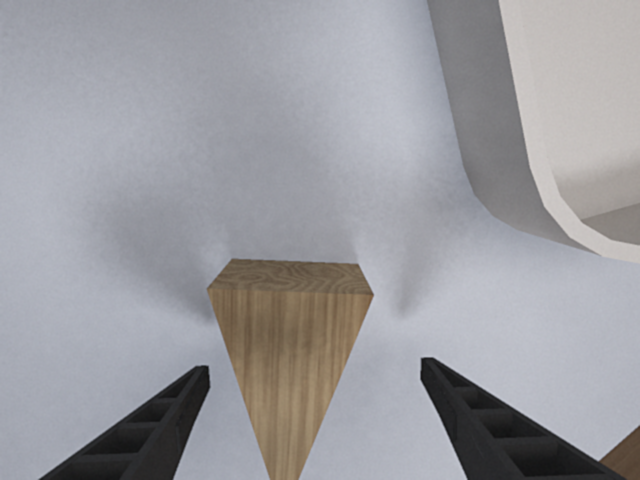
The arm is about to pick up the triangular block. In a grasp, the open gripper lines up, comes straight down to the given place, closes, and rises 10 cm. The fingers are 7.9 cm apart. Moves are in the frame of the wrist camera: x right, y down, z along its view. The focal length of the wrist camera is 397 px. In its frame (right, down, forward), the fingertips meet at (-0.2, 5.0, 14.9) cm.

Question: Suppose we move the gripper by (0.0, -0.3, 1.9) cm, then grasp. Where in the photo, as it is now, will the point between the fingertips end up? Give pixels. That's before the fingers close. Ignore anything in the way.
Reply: (315, 349)

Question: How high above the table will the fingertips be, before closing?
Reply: 1.4 cm

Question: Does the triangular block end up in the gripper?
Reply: Yes

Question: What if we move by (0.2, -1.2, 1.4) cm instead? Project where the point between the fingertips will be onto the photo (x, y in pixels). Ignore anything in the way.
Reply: (320, 331)

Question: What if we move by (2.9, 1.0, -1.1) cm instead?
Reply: (398, 409)
